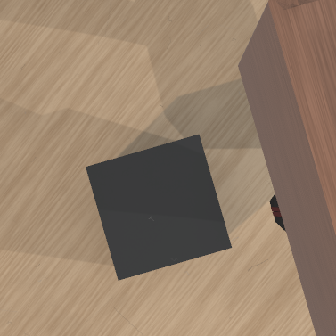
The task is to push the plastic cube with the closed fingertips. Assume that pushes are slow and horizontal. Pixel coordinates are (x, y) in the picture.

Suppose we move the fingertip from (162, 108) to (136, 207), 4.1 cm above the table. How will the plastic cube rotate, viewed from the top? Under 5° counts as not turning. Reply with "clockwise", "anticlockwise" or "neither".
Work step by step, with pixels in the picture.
In the picture, it goes mostly down.
The center of mass is at (159, 207).
The push's line passes left of the center of mass.
Pushing down, left of the center of mass, turns it counterclockwise.
Answer: anticlockwise
